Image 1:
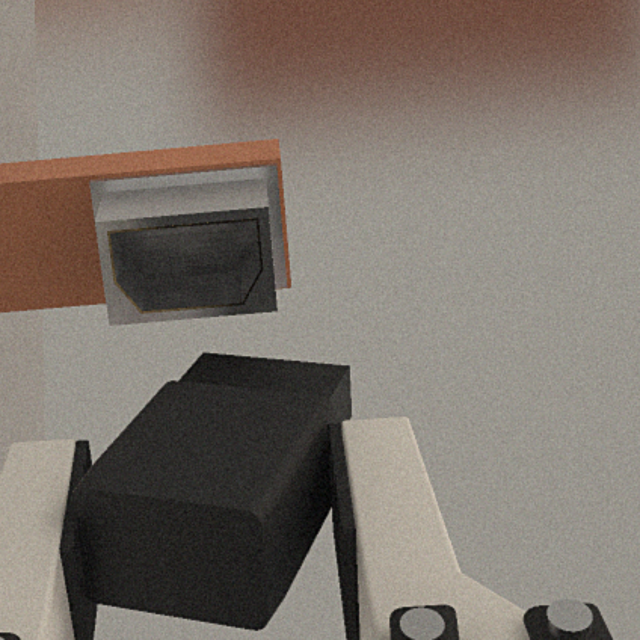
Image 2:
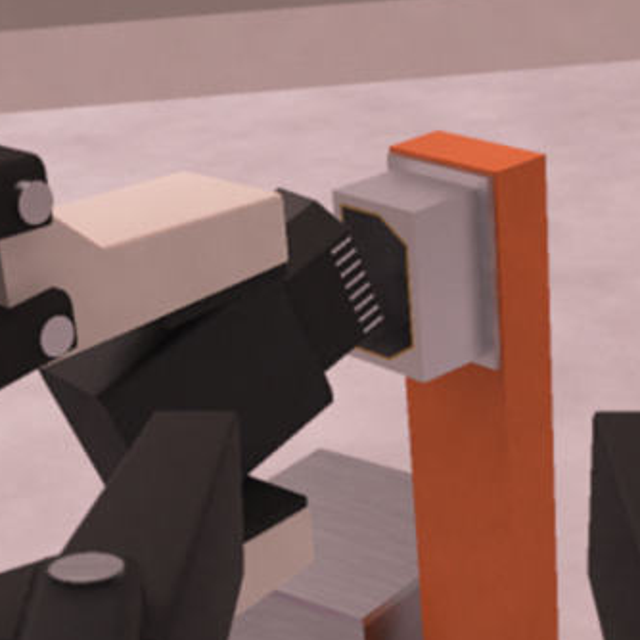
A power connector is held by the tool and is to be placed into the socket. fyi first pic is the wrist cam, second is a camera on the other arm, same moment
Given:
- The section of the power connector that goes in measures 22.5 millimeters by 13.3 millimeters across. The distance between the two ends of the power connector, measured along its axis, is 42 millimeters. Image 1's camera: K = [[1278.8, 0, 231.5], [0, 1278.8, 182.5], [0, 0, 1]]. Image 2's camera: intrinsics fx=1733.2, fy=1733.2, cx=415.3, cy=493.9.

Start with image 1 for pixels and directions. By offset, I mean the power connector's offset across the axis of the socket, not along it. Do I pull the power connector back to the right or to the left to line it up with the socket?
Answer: left
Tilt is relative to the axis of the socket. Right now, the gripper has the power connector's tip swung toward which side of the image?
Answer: Right
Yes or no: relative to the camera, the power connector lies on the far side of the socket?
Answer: Yes
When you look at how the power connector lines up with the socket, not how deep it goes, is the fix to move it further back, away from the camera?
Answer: No
